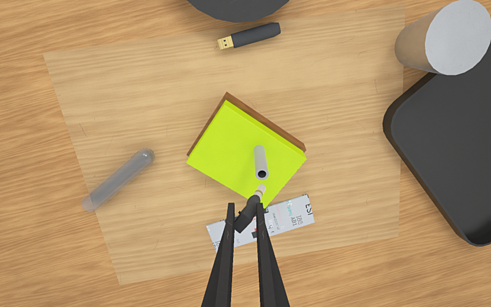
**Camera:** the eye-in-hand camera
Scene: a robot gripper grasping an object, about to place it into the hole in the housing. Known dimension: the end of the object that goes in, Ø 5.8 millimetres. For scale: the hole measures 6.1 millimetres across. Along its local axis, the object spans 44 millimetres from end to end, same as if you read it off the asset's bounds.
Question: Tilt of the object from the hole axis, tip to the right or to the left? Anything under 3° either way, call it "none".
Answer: Right
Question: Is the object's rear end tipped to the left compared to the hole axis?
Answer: Yes
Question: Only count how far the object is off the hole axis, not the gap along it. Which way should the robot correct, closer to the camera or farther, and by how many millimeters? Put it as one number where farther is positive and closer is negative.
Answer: -10.2 mm
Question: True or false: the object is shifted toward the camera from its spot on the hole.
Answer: False
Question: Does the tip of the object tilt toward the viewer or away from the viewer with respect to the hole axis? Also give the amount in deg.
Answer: Away, 3°
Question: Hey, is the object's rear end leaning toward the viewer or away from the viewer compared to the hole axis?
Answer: Toward
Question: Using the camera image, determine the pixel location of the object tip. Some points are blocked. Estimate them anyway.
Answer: x=262, y=187
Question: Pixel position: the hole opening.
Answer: x=262, y=174
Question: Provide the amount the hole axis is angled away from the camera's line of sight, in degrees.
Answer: 28°
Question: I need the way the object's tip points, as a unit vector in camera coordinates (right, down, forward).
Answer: [0.32, -0.36, 0.87]
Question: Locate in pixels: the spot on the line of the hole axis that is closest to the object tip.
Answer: x=262, y=174
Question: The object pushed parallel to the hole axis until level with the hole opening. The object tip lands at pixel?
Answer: x=262, y=186
